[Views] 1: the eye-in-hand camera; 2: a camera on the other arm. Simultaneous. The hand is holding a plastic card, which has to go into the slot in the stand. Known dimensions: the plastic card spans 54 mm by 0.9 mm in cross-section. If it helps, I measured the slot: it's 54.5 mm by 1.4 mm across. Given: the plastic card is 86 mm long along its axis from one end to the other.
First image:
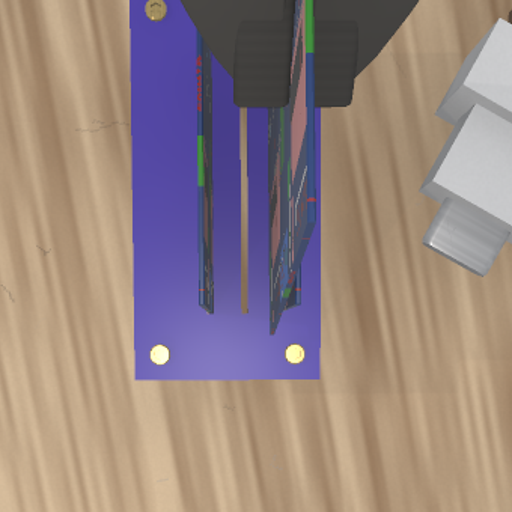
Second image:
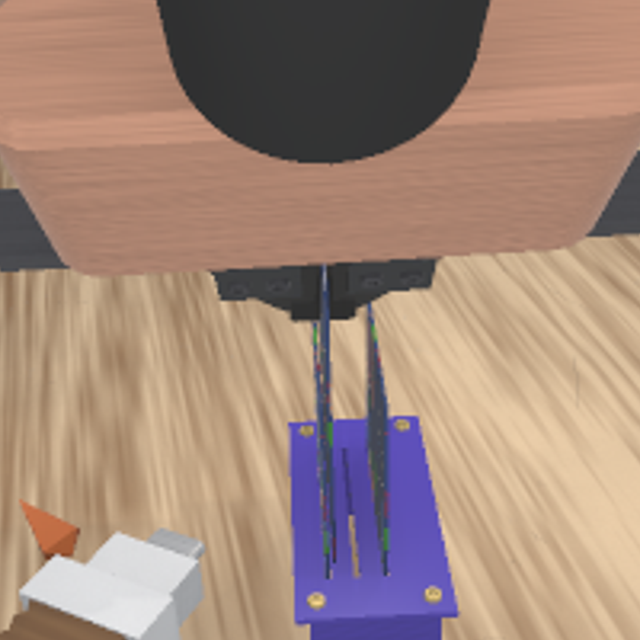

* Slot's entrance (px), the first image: x=244, y=183
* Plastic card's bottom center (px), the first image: x=270, y=204
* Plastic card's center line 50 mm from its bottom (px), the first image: x=286, y=106
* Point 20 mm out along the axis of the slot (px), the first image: x=245, y=164
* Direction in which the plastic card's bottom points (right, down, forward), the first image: [0.00, 0.07, 1.00]
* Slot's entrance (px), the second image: x=350, y=507
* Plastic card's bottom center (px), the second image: x=329, y=485
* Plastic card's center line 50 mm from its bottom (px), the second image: x=324, y=345
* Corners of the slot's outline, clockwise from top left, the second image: x=341, y=449, x=346, y=449, x=359, y=574, x=354, y=575
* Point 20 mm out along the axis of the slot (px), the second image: x=348, y=449
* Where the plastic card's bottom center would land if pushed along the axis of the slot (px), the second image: x=329, y=496
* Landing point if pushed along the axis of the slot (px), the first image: x=269, y=207
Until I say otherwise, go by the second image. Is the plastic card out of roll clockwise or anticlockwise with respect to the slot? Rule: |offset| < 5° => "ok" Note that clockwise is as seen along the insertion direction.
ok
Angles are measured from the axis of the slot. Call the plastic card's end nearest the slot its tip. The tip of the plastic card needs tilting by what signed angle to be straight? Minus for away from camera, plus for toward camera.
+8°
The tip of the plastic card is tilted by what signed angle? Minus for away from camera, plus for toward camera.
-8°
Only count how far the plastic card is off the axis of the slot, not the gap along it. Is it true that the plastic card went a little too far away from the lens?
Yes
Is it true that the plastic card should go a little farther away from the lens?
No
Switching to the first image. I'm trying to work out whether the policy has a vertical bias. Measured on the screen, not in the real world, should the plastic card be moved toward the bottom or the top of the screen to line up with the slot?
Top
